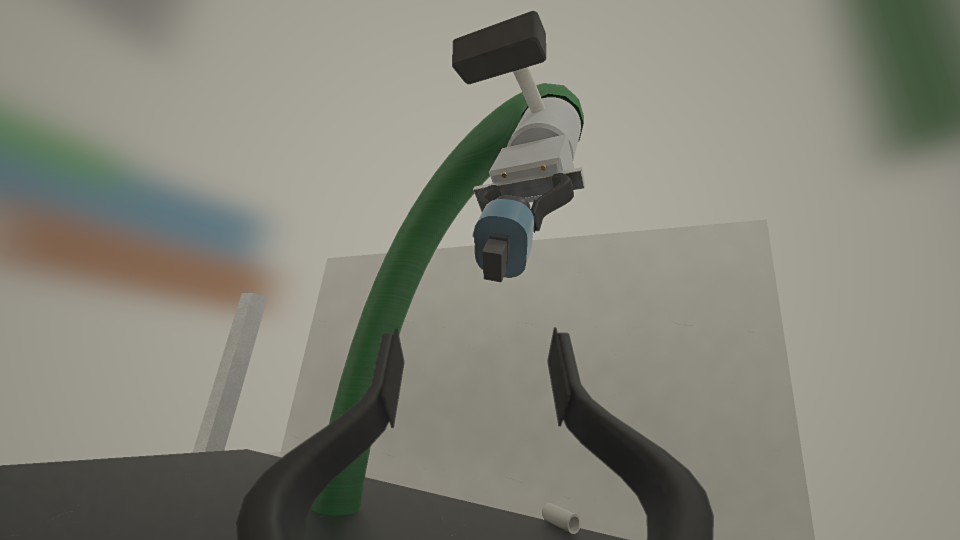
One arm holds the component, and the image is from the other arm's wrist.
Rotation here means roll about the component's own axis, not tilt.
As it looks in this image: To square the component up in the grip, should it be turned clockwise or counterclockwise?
counterclockwise
